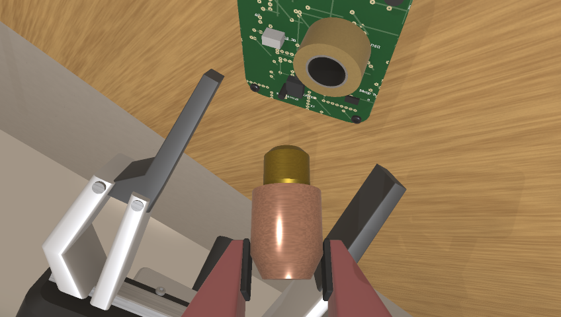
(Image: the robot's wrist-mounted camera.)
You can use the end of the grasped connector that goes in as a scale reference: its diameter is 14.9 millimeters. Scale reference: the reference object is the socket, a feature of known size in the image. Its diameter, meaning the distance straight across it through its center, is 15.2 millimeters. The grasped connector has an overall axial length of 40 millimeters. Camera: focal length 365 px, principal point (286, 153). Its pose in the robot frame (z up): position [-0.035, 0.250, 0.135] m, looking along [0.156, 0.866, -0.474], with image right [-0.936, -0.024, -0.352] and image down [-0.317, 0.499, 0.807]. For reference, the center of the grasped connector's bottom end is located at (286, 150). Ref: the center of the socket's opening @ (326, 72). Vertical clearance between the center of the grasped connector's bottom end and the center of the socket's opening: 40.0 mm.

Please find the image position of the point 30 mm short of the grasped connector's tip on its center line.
(286, 244)
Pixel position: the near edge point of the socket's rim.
(332, 59)
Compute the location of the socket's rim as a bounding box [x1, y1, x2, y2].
[307, 56, 345, 86]
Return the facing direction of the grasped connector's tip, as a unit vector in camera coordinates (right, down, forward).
[0.00, -0.94, 0.35]
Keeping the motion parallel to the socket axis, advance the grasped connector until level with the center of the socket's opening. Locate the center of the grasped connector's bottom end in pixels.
(323, 66)
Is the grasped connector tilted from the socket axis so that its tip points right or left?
left
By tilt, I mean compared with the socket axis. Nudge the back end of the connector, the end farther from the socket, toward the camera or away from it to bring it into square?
Toward the camera
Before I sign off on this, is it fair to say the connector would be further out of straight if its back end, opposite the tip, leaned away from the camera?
Yes
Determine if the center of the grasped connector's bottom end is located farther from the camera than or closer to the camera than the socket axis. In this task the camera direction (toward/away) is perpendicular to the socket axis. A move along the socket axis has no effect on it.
closer
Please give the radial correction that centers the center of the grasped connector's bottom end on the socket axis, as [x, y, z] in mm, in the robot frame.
[-1.4, 2.5, 0.0]
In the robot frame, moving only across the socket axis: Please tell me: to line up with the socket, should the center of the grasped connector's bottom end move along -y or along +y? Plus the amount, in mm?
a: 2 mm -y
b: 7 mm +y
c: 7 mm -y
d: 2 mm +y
d
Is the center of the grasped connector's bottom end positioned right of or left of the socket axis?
left
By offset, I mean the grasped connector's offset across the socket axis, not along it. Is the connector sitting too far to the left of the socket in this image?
Yes
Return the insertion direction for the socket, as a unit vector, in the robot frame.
[0.00, 0.00, -1.00]
